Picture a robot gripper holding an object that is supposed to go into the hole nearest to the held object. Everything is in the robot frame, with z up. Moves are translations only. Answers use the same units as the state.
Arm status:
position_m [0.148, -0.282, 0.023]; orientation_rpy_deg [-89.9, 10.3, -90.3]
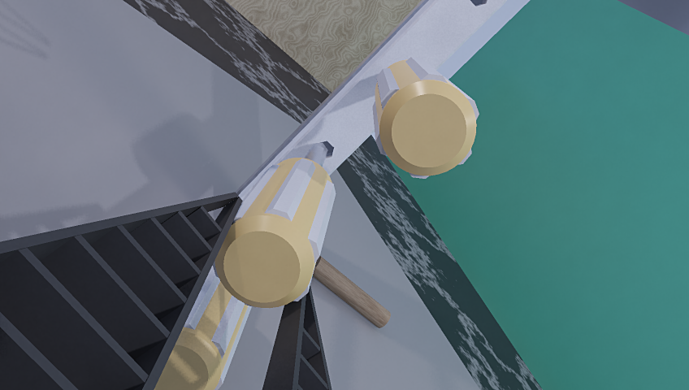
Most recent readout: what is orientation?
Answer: [-89.9, 10.3, -90.3]
